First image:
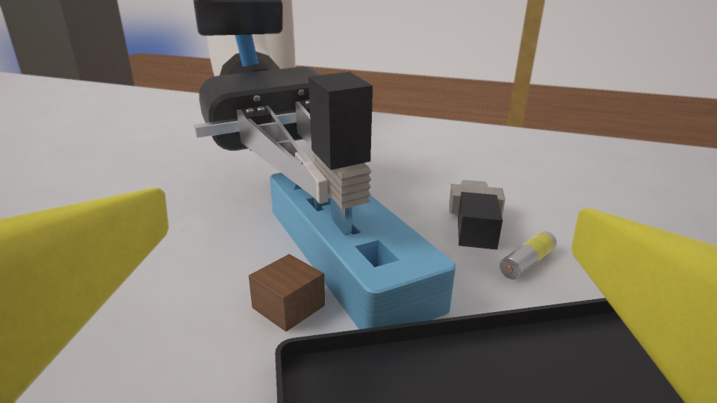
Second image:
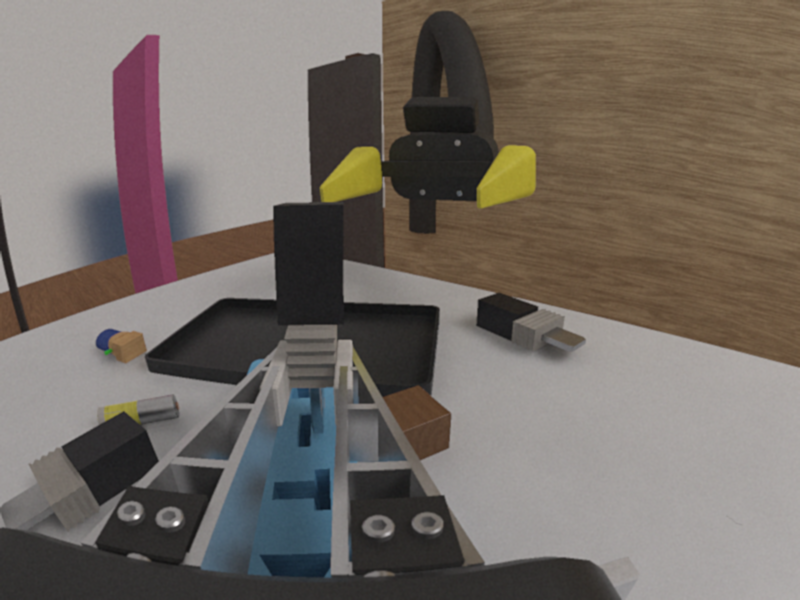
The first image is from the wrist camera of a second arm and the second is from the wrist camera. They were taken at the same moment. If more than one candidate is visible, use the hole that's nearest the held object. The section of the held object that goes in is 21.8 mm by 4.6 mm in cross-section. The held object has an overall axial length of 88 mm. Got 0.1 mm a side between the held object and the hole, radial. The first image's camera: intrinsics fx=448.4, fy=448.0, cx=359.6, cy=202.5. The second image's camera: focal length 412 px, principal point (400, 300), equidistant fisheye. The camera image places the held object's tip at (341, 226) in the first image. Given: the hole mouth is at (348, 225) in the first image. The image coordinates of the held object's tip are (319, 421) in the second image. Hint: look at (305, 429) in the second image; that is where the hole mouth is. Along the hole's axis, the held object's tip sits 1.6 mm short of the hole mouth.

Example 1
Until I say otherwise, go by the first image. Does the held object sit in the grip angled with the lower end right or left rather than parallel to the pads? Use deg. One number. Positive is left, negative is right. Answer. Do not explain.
0
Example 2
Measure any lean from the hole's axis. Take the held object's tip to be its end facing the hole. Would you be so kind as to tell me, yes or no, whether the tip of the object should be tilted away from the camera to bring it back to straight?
No
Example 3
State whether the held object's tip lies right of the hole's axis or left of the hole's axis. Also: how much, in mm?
left, 4.4 mm
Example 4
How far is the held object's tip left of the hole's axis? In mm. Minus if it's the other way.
4.4
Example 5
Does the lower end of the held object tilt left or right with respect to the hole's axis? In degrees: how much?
0°
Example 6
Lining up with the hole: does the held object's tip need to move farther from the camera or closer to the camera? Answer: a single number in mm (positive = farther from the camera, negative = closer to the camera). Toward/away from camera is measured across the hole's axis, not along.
5.1
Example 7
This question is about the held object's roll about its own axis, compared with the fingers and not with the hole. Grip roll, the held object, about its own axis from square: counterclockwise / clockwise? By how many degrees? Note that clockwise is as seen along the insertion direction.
counterclockwise, 1°
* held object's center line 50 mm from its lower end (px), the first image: (340, 151)
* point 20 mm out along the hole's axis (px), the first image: (348, 195)
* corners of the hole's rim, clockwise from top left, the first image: (337, 218), (344, 216), (360, 232), (353, 234)
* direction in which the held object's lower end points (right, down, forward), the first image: [-0.01, 0.85, 0.53]
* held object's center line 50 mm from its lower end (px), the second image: (313, 306)
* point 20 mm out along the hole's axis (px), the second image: (298, 389)
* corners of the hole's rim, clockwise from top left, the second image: (300, 413), (311, 413), (310, 445), (297, 446)
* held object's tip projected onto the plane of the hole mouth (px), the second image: (319, 424)
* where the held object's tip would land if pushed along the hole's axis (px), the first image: (341, 229)
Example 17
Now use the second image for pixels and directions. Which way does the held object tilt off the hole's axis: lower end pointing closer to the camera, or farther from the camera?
closer
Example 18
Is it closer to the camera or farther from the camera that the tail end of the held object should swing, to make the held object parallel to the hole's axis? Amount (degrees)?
closer, 5°
